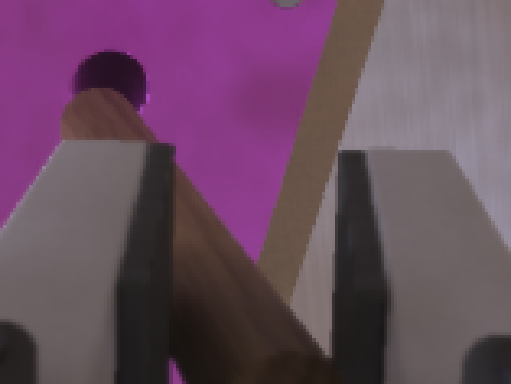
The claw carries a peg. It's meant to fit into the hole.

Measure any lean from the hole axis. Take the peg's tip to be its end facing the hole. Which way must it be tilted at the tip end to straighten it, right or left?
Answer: right
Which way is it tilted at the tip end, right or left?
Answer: left
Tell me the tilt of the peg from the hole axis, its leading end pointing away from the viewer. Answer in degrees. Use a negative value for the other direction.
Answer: 9
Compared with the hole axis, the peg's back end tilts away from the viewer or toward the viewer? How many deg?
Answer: toward, 9°
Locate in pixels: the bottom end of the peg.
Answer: (98, 125)
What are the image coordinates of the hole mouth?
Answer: (110, 87)
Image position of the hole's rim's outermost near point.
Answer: (120, 53)
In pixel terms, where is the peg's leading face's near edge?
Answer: (107, 88)
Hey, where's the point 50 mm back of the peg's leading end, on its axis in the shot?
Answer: (202, 290)
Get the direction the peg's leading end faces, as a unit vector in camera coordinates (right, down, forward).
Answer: [-0.25, -0.09, 0.96]
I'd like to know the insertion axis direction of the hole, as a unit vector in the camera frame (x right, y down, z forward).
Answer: [-0.02, -0.19, 0.98]
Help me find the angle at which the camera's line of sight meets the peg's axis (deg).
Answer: 15°
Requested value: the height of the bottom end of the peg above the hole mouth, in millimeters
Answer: 12.6 mm
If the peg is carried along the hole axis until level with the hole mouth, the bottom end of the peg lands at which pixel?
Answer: (109, 87)
